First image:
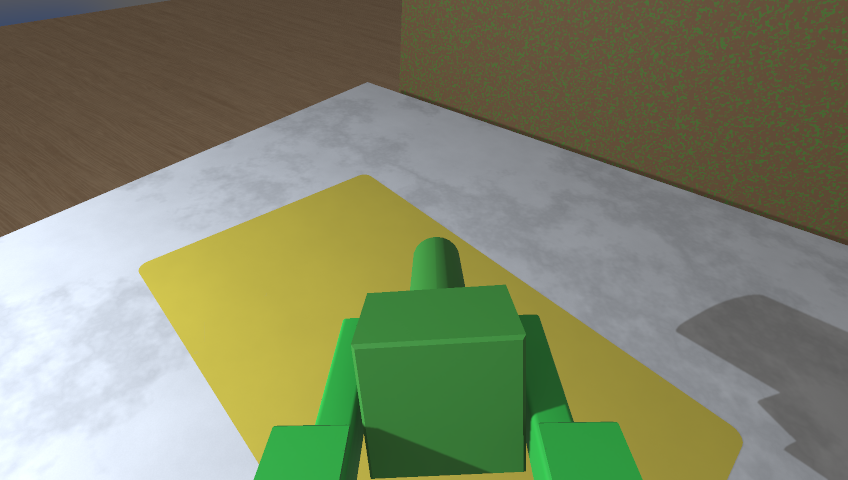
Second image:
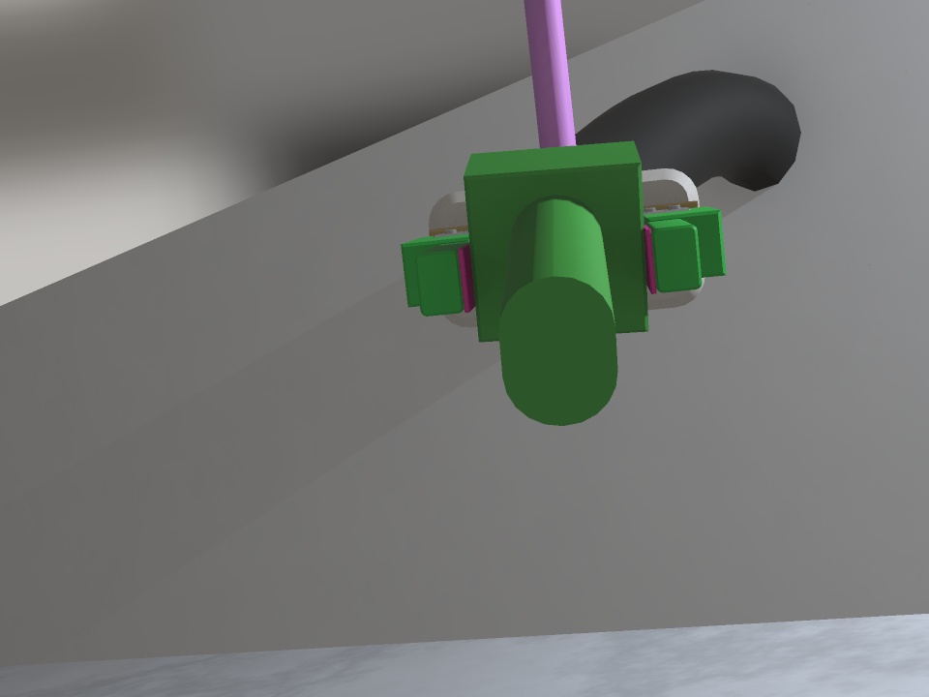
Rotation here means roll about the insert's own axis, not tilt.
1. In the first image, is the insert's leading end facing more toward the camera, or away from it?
Away
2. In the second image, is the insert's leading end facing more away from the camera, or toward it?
Toward
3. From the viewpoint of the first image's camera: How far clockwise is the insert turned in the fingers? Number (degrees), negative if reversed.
-2
